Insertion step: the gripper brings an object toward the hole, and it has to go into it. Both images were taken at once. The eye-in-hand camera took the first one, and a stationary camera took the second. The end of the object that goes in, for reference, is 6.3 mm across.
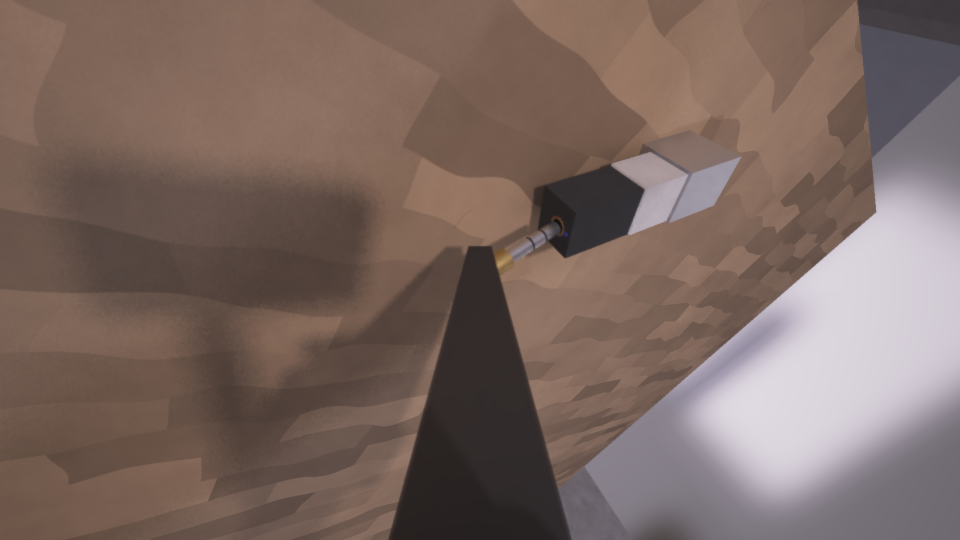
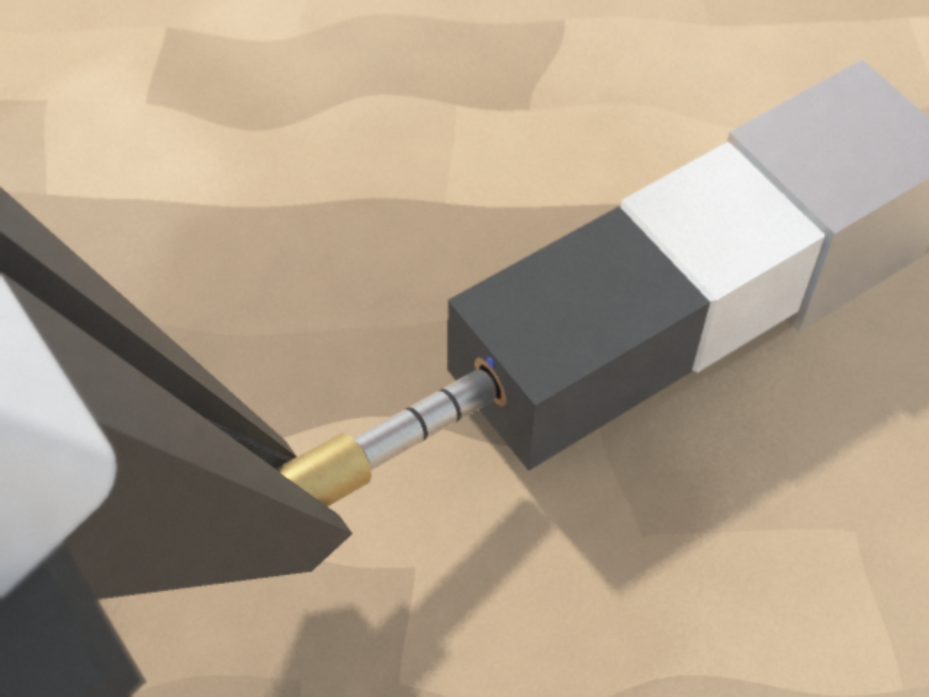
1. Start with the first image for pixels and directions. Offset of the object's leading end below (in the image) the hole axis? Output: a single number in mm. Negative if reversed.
0.1
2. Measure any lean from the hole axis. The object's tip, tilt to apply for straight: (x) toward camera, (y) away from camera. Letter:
x
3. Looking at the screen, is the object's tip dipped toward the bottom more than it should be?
No
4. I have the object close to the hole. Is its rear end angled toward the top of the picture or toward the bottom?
Bottom
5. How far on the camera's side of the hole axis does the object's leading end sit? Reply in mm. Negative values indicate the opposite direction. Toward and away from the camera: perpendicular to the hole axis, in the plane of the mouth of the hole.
0.0
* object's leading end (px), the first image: (556, 226)
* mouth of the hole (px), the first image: (557, 226)
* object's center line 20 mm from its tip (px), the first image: (524, 247)
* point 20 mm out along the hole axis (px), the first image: (520, 239)
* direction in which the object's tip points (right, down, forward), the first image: [0.79, -0.49, 0.38]
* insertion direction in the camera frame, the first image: [0.89, -0.32, 0.33]
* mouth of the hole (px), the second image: (490, 381)
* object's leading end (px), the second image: (488, 383)
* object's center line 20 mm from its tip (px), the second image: (400, 432)
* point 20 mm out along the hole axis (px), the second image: (396, 436)
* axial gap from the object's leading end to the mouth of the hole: 0.6 mm
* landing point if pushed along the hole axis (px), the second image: (490, 381)
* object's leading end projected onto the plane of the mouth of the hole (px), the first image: (557, 226)
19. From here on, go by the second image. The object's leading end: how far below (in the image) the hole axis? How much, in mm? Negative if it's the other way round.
0.0
